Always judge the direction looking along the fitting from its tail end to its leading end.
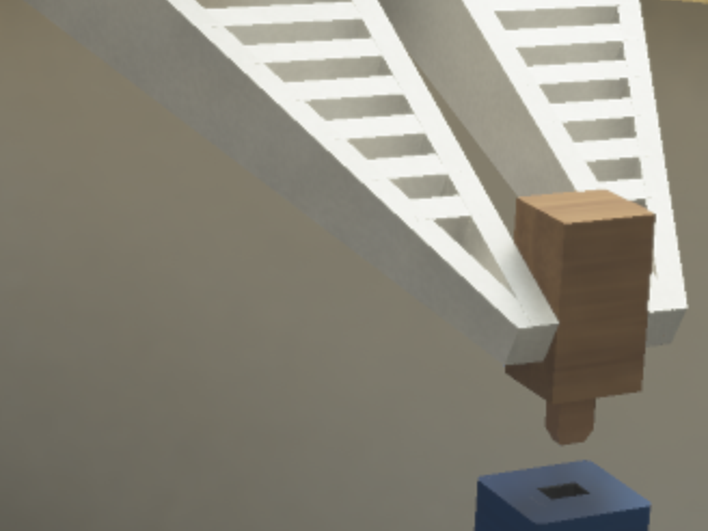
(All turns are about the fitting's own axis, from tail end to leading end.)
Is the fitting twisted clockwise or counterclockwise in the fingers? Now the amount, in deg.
0.0°

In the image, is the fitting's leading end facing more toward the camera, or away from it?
Away
